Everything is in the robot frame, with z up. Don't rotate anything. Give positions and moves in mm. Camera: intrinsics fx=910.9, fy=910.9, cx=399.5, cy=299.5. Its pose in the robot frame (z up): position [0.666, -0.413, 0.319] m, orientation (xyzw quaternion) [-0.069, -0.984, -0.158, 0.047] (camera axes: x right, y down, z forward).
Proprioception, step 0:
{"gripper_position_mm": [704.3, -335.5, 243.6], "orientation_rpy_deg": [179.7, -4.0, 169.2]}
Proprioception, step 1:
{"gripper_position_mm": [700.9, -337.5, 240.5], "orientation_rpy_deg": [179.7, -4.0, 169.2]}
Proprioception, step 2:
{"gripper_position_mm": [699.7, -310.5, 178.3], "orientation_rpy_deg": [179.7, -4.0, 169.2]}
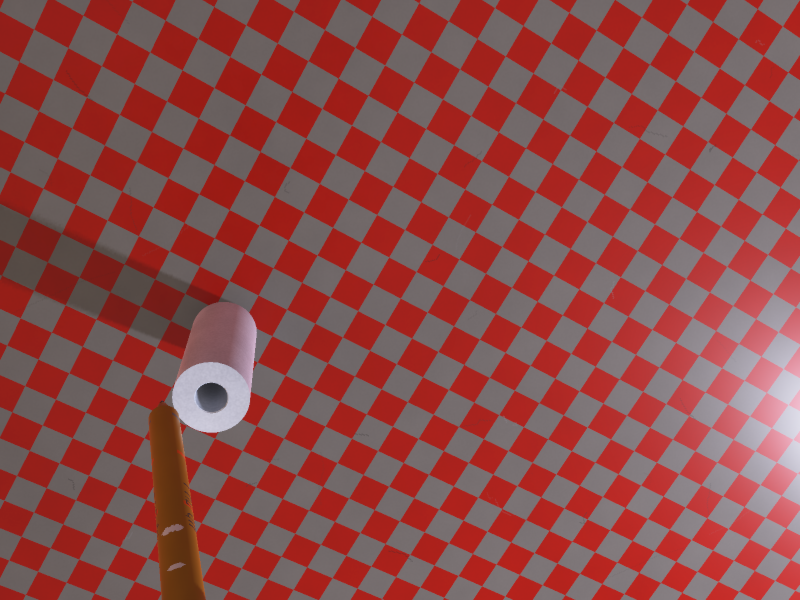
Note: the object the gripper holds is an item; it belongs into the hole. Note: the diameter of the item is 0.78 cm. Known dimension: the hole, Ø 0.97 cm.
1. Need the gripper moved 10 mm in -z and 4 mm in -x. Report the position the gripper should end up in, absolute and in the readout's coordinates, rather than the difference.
[695.7, -310.5, 168.3]
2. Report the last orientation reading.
[179.7, -4.0, 169.2]
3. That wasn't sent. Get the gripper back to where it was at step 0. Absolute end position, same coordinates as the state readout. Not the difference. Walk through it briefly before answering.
Now at [699.7, -310.5, 178.3]
Move by [4.6, -25.0, 65.3]
x: 699.7 + 4.6 = 704.3
y: -310.5 - 25.0 = -335.5
z: 178.3 + 65.3 = 243.6
So: [704.3, -335.5, 243.6]
